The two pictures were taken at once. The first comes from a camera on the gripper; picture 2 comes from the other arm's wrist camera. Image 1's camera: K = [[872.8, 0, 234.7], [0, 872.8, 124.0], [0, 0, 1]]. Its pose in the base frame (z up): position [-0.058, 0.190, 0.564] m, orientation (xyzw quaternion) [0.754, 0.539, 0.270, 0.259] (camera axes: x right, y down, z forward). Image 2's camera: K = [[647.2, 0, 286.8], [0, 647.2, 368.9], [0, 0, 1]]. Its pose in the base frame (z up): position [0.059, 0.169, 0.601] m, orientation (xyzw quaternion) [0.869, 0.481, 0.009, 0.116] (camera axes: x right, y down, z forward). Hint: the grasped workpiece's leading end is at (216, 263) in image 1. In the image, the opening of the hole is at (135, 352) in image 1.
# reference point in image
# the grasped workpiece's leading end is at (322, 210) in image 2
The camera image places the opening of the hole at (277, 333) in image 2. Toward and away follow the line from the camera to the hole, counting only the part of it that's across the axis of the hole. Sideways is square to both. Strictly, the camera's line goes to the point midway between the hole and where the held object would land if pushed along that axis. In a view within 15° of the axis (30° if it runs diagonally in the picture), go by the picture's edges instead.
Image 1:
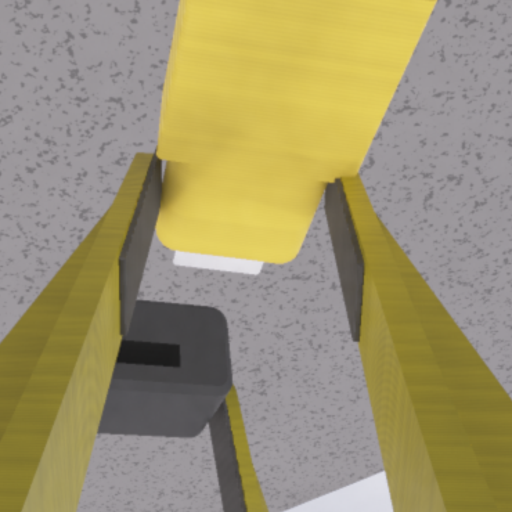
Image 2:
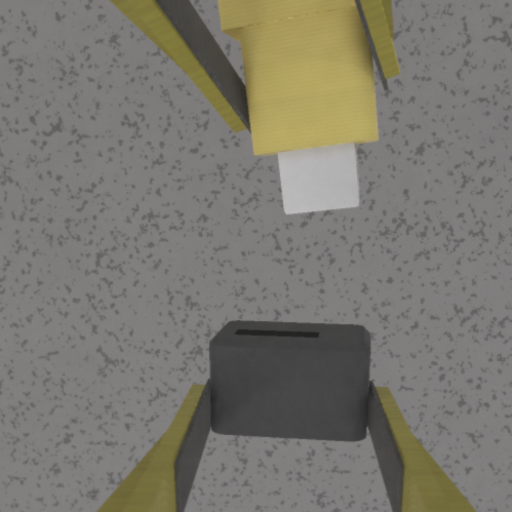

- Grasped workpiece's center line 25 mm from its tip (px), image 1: (246, 165)
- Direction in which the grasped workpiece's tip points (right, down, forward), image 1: [-0.19, 0.67, 0.72]
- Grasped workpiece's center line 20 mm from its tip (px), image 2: (311, 95)
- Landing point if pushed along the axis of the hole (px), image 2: (319, 329)
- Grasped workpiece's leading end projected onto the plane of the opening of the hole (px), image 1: (178, 333)
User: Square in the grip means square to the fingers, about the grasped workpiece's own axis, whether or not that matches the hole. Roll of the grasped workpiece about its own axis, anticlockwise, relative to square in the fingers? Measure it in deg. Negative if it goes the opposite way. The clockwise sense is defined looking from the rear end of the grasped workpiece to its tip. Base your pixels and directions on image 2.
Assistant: 1
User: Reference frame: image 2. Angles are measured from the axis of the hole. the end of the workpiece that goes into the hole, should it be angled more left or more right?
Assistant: left
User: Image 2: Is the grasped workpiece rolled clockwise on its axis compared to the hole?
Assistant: Yes
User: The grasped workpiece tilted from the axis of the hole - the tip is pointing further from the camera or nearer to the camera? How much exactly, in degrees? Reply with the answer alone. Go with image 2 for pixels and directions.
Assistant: 0°
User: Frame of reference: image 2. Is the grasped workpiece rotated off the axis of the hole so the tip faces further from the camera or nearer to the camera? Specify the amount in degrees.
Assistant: 0°
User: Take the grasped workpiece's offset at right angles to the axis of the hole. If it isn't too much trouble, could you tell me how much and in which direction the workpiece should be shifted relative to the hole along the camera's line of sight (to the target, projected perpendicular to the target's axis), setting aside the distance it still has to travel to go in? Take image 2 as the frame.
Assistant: 3.6 mm toward the camera
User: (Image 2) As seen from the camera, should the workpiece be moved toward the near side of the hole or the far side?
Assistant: near
